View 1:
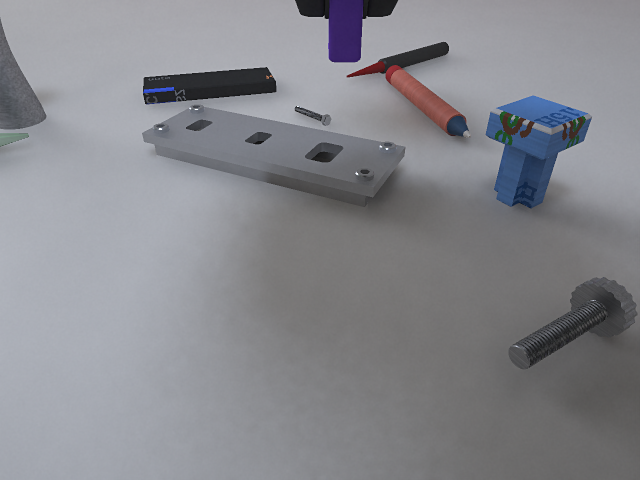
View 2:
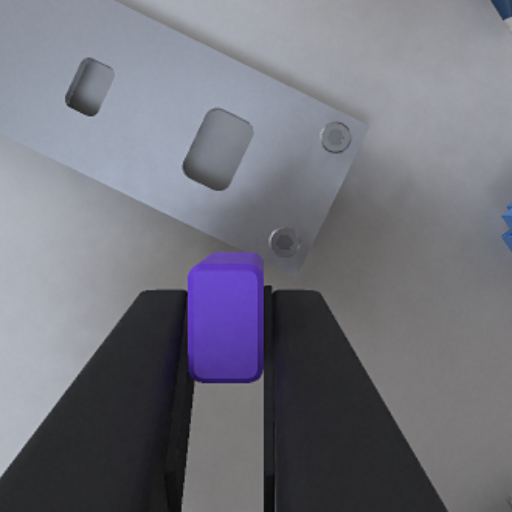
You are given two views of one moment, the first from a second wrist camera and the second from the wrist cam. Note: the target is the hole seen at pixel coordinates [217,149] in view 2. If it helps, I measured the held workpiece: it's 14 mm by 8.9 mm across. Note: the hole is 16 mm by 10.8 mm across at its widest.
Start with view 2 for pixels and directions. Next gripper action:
Roll the held workpiece 25.9° clockwise, as seen from its top. Move the held workpiece 5 mm to the left and 26 mm toward the top of the picture. Then slide it straight in.
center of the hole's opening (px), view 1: (324, 152)
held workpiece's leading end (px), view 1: (343, 55)
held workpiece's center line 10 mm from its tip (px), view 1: (344, 18)
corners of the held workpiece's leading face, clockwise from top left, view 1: (330, 49), (355, 49), (358, 62), (331, 62)
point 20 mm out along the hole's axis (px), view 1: (324, 101)
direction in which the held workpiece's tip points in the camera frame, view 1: [0.00, 0.81, 0.59]
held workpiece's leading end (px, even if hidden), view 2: (234, 297)
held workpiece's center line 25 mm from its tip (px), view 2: (226, 320)
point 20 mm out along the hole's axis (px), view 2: (211, 140)
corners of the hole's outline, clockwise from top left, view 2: (211, 103), (257, 126), (224, 195), (178, 172)
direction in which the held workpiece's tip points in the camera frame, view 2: [0.00, -0.07, 1.00]
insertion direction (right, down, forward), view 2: [0.00, -0.07, 1.00]
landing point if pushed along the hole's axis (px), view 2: (242, 275)
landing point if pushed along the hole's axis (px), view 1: (340, 186)
